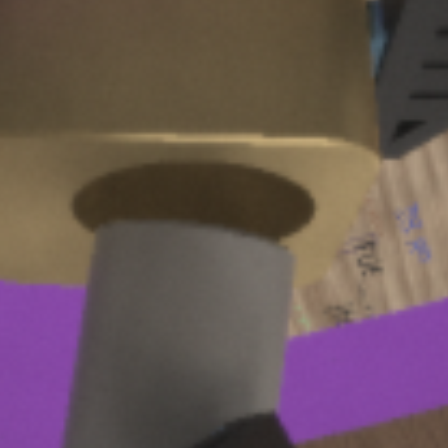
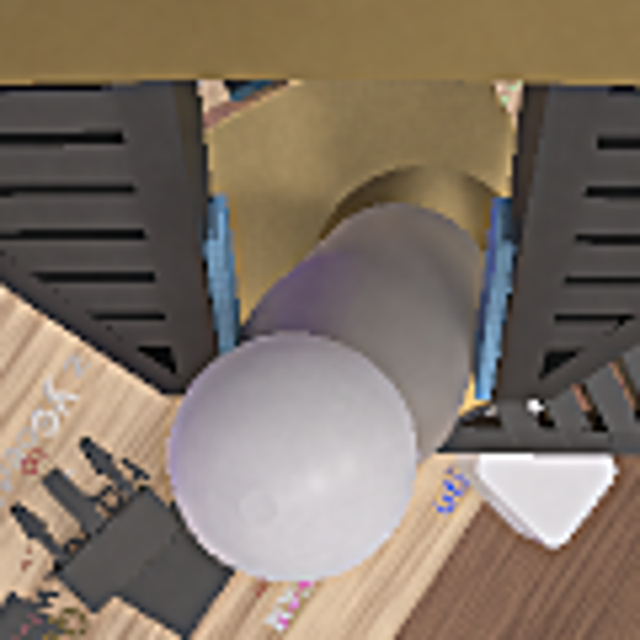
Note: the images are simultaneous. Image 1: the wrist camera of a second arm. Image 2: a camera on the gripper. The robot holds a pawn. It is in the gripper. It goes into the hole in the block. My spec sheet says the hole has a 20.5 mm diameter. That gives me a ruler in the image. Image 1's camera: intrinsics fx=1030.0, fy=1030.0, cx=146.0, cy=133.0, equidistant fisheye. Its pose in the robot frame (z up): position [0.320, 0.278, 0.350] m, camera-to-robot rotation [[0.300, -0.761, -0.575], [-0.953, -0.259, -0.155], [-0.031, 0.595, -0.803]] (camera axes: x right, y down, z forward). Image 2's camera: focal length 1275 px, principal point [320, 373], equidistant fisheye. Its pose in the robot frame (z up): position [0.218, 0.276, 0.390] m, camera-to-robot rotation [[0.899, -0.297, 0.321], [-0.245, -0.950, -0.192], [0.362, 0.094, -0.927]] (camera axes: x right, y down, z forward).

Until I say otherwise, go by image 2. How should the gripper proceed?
Swing the pawn's back end 11° right and 3° away from the camera, pivoting on its leading end. Shift the pawn 2.2 mm right and 1.2 mm towards the camera. Then push it straight in.
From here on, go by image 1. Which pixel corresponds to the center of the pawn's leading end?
[196, 243]
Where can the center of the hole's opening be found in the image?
[193, 212]
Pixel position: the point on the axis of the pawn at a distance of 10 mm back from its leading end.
[179, 359]
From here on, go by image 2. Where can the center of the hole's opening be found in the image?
[423, 274]
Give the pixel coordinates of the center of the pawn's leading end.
[402, 296]
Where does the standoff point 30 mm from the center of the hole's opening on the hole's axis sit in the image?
[443, 391]
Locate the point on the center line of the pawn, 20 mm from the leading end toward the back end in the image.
[356, 363]
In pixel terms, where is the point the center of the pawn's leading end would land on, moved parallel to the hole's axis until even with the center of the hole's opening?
[401, 290]
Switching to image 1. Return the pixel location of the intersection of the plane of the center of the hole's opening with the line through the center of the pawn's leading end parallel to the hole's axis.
[196, 223]
